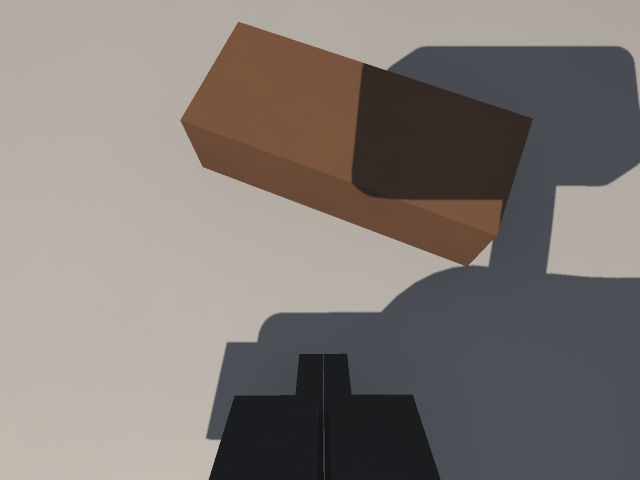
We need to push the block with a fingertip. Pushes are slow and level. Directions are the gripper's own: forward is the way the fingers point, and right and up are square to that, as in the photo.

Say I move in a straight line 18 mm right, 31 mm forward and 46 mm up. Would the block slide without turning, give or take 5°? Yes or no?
No

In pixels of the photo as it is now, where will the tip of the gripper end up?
(385, 183)

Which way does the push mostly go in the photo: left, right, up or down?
up

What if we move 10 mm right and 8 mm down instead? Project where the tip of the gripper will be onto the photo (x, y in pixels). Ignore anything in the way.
(362, 417)

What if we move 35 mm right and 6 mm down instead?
(467, 407)
